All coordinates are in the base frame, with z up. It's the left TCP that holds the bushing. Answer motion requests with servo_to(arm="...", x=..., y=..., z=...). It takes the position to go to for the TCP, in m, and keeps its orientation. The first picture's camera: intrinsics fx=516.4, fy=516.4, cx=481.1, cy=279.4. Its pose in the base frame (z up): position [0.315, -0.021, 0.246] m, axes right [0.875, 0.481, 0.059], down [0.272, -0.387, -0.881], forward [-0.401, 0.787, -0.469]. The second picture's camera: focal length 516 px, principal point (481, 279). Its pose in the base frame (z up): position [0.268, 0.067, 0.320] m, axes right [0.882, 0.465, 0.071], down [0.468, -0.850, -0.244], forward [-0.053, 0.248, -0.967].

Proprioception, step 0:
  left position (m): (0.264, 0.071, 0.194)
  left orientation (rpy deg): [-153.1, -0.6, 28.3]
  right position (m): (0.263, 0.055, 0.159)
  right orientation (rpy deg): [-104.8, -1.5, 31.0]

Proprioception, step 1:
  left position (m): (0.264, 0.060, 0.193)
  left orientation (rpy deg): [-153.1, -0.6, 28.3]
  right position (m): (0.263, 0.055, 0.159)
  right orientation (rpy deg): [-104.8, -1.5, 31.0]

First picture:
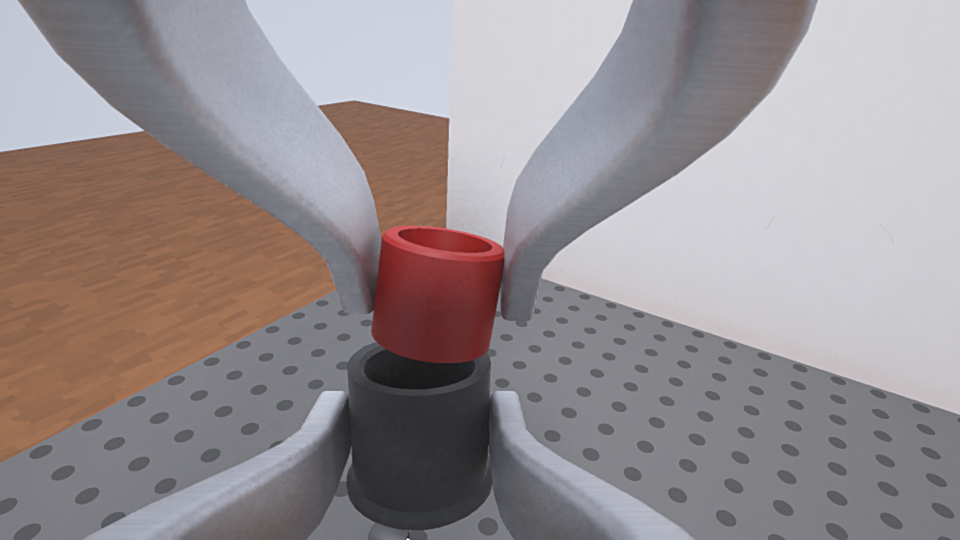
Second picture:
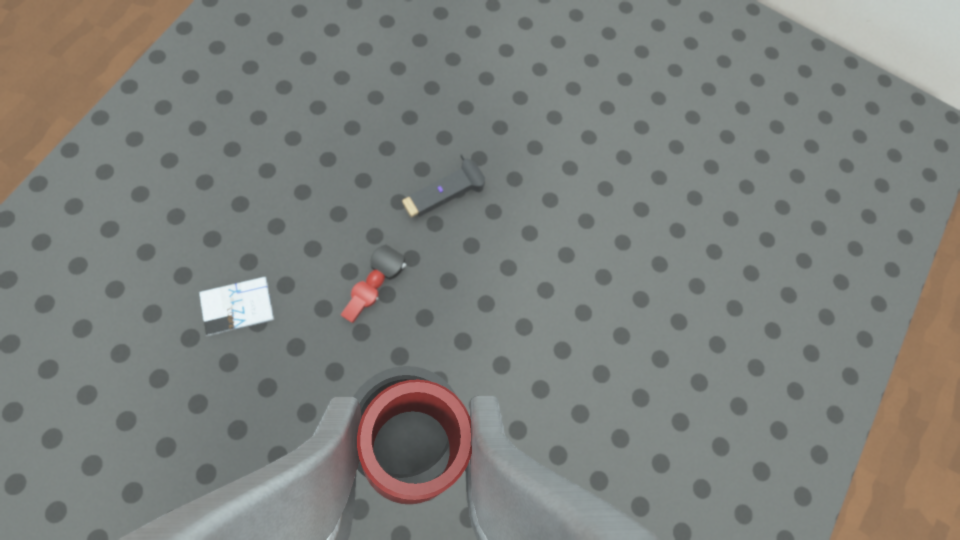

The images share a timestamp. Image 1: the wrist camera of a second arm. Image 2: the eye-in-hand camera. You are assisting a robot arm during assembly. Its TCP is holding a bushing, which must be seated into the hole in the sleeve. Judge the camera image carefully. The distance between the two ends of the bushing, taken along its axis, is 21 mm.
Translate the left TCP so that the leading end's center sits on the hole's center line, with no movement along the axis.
servo_to(arm="left", x=0.257, y=0.065, z=0.191)
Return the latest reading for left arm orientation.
[-153.1, -0.6, 28.3]
